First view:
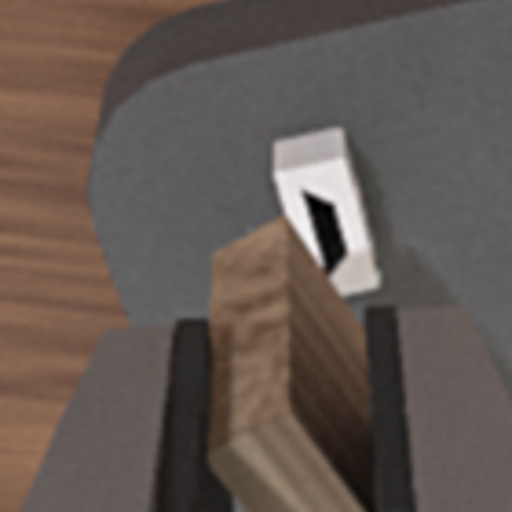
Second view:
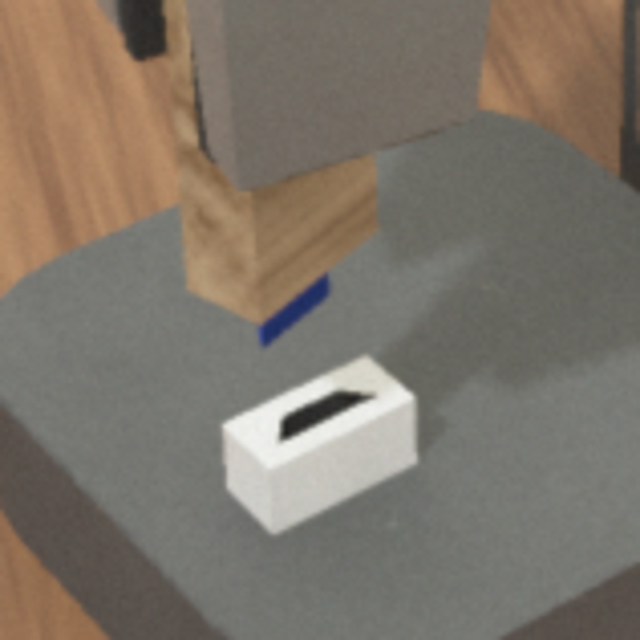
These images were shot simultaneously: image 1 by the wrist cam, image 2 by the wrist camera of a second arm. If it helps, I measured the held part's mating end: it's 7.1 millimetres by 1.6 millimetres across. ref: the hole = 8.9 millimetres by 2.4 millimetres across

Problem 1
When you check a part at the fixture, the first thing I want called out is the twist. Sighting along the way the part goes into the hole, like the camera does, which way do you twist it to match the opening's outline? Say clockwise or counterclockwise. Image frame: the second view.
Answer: clockwise

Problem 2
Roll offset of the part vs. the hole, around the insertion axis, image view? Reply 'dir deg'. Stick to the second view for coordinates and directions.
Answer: ccw 16

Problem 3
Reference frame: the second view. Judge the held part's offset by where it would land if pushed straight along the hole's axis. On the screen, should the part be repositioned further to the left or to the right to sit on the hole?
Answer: It should be repositioned further to the right.

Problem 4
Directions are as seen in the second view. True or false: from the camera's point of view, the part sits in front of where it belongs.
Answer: True
